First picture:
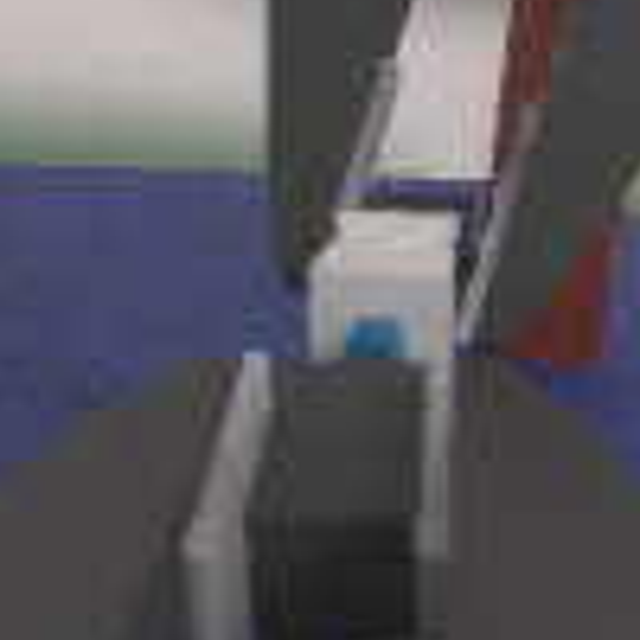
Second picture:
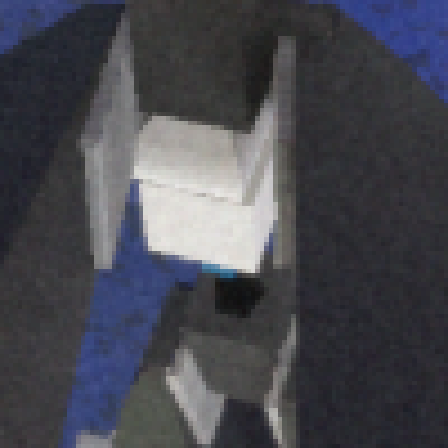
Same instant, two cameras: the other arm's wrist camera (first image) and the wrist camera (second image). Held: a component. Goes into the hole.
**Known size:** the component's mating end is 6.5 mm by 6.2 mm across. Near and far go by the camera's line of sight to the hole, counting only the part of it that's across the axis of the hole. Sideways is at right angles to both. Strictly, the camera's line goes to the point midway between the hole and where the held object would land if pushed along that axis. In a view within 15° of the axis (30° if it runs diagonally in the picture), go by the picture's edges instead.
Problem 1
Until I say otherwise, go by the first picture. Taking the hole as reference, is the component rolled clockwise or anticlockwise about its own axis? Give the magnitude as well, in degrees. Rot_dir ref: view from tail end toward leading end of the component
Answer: anticlockwise, 2 degrees
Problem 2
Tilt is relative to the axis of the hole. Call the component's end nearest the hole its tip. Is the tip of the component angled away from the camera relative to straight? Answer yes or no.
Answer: no
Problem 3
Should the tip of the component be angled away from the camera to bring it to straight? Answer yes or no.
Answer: yes
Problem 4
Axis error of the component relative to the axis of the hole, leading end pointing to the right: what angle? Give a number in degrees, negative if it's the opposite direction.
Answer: -4
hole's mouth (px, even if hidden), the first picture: (360, 428)
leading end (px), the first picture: (365, 370)
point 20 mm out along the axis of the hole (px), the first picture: (374, 328)
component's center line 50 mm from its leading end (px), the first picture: (412, 257)
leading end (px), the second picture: (224, 256)
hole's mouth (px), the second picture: (238, 291)
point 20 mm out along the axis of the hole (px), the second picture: (214, 221)
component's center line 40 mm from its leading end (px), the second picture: (207, 28)
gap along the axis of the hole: 10.8 mm
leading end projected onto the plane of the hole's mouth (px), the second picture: (236, 292)
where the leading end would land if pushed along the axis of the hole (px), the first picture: (357, 427)
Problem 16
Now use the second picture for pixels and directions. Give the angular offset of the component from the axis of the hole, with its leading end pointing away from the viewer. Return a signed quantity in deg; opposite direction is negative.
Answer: -7
